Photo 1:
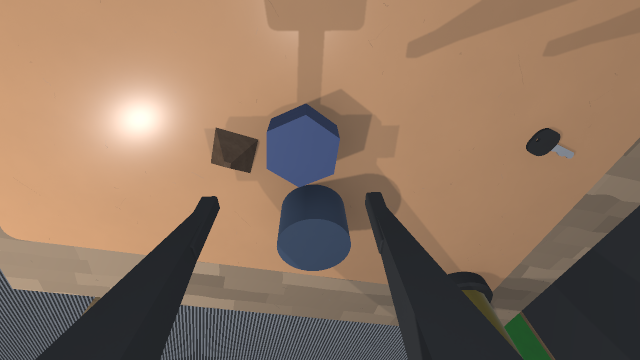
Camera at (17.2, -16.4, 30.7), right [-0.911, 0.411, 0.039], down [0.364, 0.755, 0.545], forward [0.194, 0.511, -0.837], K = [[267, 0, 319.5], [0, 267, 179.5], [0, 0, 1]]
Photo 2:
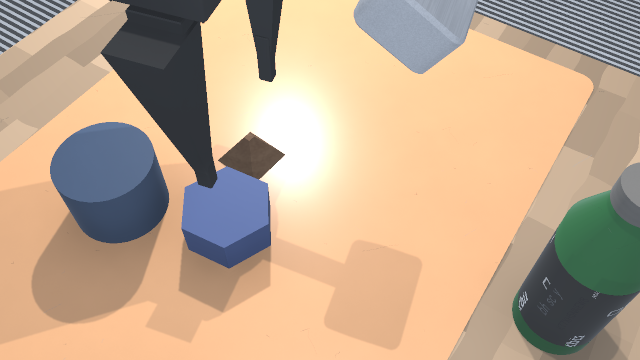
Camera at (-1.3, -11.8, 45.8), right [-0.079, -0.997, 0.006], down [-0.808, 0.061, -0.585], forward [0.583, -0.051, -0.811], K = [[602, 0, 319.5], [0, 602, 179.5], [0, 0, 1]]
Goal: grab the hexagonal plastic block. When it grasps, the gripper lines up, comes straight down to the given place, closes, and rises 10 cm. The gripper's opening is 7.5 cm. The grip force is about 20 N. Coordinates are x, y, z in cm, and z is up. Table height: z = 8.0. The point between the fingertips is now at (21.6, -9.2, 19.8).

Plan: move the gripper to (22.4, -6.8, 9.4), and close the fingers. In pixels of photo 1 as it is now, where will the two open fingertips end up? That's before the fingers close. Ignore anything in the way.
(260, 152) and (344, 151)

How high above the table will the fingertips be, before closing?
1.4 cm

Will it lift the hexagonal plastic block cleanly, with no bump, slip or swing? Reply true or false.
true

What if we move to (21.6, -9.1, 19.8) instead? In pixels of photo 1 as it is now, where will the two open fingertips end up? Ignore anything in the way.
(220, 203) and (365, 200)
